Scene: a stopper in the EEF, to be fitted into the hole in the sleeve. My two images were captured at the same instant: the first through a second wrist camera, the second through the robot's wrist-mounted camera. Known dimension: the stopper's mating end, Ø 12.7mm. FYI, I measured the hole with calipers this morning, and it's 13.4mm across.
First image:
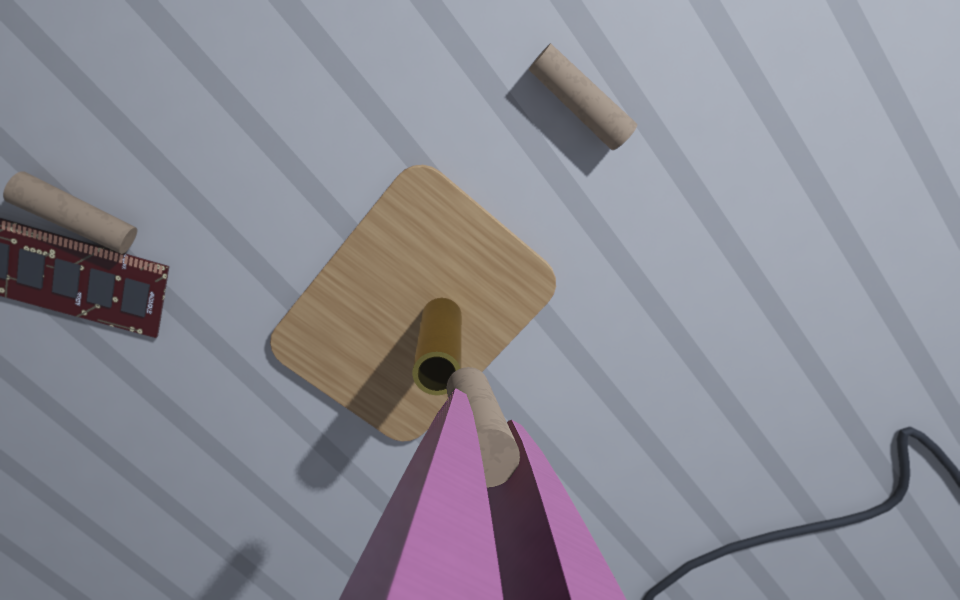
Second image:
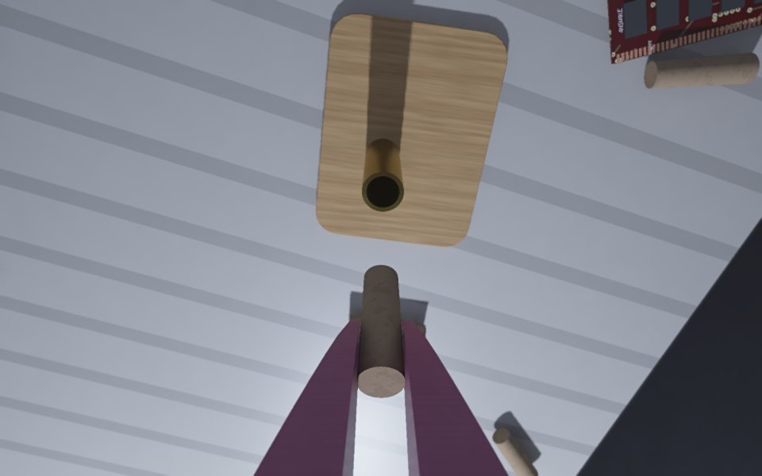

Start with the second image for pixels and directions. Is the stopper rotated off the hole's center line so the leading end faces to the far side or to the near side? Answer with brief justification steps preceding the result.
Leading end at (381, 278)
30 mm back along its center line: (381, 343)
If it were straight, that would be at (381, 329)
The difference has a component of 14.6 px to the far side
At about 2.76 px/mm, that's 14.6 / 2.76 = 5.3 mm
Its tail end leans asin(5.3 / 30) = 10° that way, so its leading end points to the near side
=> Near side
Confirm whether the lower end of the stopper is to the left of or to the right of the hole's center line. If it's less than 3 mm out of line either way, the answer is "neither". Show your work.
Leading end at (381, 278), hole at (382, 192)
Gap along the axis ≈ 37.3 mm
Pushed straight in, it lands at (381, 233)
Its miss has a component of 2.0 px left
Scale that way ≈ 2.44 px/mm
Offset = 2.0 / 2.44 = 0.8 mm
=> neither
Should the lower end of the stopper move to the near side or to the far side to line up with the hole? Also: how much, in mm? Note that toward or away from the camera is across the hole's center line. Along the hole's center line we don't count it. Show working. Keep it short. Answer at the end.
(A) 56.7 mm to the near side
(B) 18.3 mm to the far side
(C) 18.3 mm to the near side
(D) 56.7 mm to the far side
The second image: leading end at (381, 278), hole at (382, 192)
The first image: leading end at (467, 387), hole at (436, 373)
Let g be the gap along the axis, d the offset away from the second image's camera, and s the offset to the right in the second image
s ≈ -0.8 mm
In the second image it looks 29.9 mm out along the axis: 0.34 g + 0.94 d + 0.01 s = 29.9
In the first image it looks 3.1 mm out along the axis: 0.46 g - 0.79 d - 0.4 s = 3.1
Solving: g = 37.4 mm, d = 18.3 mm
=> C
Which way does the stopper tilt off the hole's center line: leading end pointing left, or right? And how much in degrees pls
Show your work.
Leading end at (381, 278)
30 mm back along its center line: (381, 343)
If it were straight, that would be at (381, 329)
The difference has a component of 0.1 px left
At about 3.38 px/mm, that's 0.1 / 3.38 = 0.0 mm
Its tail end leans asin(0.0 / 30) = 0° that way
=> 0°
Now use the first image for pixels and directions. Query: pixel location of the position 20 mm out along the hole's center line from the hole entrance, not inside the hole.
(434, 402)
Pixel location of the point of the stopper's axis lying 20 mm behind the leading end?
(475, 414)
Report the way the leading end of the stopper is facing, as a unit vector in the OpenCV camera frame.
[-0.12, -0.21, 0.97]
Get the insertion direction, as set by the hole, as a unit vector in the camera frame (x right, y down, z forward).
[-0.03, -0.35, 0.94]
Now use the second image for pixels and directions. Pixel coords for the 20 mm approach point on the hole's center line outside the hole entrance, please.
(383, 210)
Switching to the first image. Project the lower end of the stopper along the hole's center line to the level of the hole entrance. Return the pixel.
(466, 334)
